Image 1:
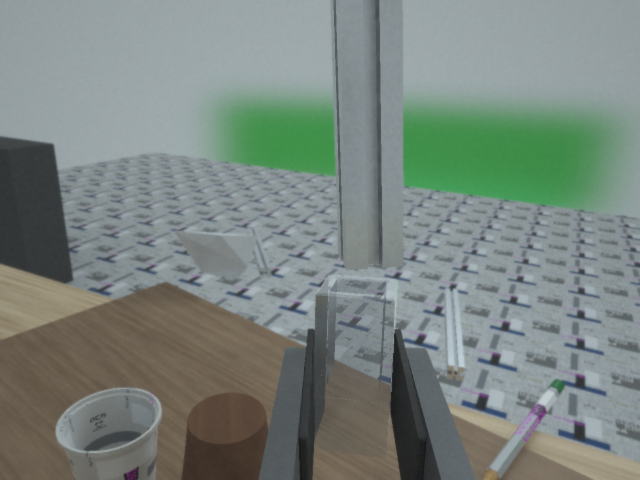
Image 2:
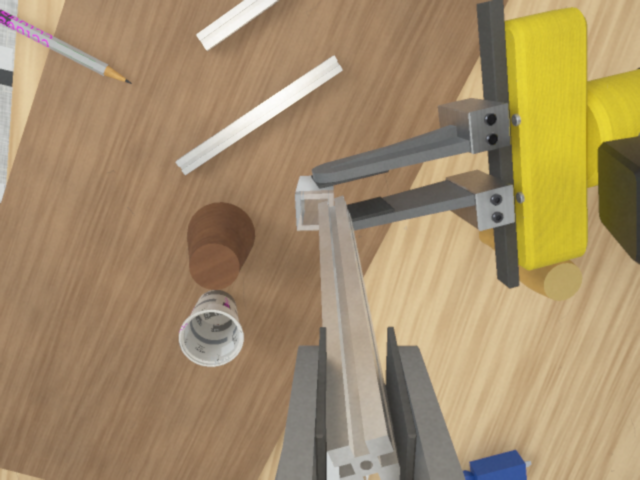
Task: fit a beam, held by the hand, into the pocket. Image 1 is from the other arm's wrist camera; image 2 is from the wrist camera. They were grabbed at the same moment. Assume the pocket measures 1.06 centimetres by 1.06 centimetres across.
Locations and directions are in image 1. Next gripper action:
Swing the beam's tail end 3° to the right, pivoting on its tip. Turn it 17° clockwise, as seen from its tail end. Move the beam 1.8 mm to the left and 8.1 mm away from the viewer. Then slide it straight in.
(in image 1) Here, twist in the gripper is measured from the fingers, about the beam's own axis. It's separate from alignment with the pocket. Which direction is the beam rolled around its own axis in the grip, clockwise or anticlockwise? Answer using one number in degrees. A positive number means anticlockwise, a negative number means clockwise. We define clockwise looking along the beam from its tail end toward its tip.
18
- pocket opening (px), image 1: x=359, y=285
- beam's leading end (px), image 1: x=369, y=261
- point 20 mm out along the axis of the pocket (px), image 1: x=363, y=186
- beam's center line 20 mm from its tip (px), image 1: x=367, y=150
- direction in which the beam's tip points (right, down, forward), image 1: [0.04, 0.98, 0.21]
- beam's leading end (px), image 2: x=334, y=211
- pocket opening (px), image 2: x=314, y=212
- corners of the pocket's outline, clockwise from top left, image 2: x=300, y=200, x=327, y=199, x=328, y=224, x=302, y=225
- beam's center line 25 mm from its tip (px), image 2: x=338, y=237
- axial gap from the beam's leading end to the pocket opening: 7.0 mm
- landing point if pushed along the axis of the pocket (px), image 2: x=334, y=206
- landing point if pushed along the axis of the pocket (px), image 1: x=367, y=297
